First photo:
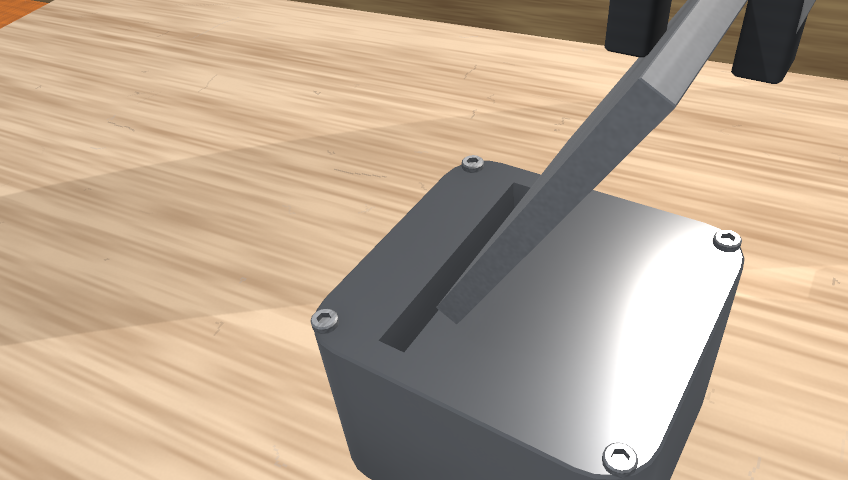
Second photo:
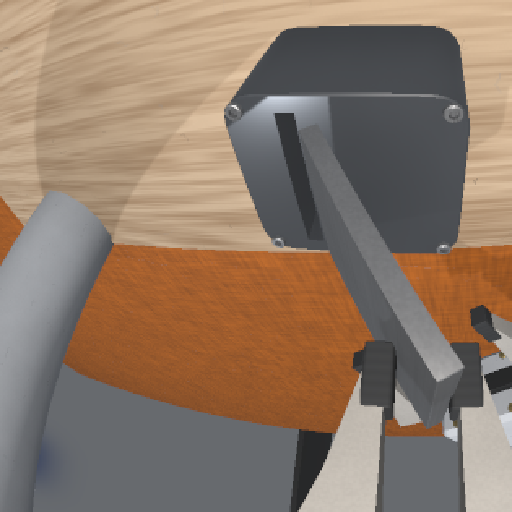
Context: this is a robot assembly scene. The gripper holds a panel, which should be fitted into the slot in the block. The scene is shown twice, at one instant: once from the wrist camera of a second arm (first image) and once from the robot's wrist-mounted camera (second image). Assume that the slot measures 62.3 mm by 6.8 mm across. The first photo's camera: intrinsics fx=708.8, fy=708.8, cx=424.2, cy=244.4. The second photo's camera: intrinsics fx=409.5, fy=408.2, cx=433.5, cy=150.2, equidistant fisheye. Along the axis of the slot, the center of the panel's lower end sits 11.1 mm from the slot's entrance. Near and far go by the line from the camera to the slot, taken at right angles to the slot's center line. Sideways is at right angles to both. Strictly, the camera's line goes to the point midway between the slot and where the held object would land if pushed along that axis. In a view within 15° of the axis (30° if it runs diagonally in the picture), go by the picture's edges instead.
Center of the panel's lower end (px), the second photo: (323, 199)
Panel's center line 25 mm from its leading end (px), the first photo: (571, 164)
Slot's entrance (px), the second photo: (301, 186)
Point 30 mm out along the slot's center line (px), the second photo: (280, 254)
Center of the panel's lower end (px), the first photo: (517, 223)
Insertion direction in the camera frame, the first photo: [0.09, 0.74, 0.67]
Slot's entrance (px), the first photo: (465, 257)
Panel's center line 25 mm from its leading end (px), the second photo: (353, 258)
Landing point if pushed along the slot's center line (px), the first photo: (517, 258)
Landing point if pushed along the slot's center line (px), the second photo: (329, 175)
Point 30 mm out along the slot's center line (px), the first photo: (458, 155)
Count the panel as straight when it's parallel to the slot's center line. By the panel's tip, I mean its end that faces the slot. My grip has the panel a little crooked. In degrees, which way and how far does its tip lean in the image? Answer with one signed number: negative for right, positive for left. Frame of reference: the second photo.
29°
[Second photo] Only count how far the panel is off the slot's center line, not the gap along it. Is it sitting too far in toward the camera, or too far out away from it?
Too far in toward the camera
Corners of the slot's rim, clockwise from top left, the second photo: (273, 113), (294, 113), (324, 240), (308, 239)
